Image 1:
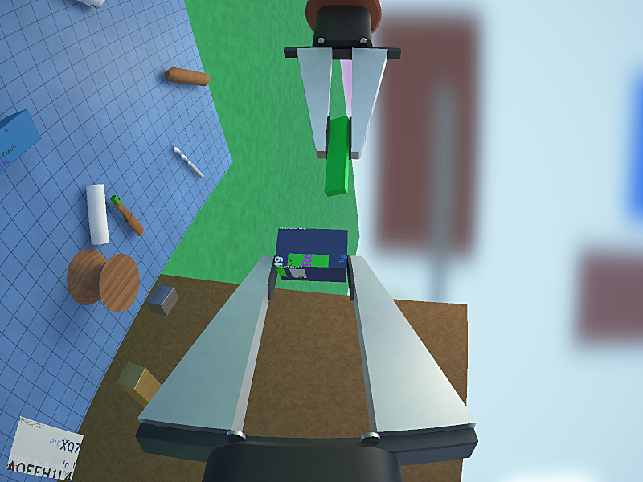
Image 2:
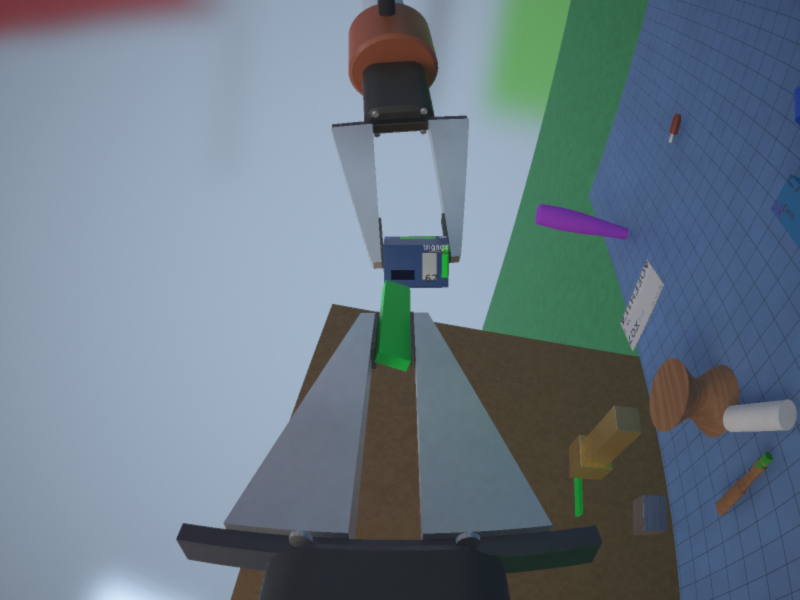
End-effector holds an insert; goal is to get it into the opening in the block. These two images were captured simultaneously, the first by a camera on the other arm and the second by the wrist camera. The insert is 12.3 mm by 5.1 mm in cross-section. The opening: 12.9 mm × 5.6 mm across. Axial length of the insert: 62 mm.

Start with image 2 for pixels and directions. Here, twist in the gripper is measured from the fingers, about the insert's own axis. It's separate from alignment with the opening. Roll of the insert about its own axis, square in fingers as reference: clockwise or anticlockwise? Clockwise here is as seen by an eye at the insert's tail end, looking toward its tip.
clockwise
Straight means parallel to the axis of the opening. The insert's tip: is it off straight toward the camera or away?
Toward, by 6°.
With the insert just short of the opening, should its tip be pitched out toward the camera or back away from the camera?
Back away from the camera
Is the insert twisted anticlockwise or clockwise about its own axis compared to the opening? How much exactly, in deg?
clockwise, 20°
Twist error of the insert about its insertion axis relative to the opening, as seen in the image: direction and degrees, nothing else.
clockwise 20°
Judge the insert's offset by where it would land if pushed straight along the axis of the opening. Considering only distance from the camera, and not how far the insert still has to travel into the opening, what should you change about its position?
Move it farther from the camera
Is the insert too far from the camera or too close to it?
Too close to the camera, by 3.0 mm.
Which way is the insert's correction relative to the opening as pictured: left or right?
Right
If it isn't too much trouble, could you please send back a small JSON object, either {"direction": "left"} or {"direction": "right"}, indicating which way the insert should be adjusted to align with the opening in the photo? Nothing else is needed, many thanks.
{"direction": "right"}
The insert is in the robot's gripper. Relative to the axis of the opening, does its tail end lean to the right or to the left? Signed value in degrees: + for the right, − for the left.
0
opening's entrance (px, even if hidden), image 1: [328, 241]
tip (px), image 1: [335, 192]
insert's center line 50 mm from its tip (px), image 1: [339, 131]
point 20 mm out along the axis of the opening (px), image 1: [330, 208]
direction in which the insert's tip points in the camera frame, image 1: [-0.07, 0.88, -0.48]
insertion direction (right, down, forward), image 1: [-0.06, 0.92, -0.39]
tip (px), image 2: [396, 287]
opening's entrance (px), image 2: [402, 274]
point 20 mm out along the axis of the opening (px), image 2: [402, 287]
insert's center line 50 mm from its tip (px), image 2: [393, 344]
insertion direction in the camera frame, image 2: [0.01, -0.37, 0.93]
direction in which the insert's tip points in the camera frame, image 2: [0.01, -0.46, 0.89]
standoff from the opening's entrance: 28.8 mm
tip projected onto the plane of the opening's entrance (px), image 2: [397, 269]
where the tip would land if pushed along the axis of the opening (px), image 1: [333, 239]
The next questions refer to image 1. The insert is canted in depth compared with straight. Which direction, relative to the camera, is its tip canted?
Toward the camera
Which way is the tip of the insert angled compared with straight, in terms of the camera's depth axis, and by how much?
Toward the camera, 6°
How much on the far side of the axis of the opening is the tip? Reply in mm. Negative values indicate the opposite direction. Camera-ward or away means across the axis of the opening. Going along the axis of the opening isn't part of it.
-3.3
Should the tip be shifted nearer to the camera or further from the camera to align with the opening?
further
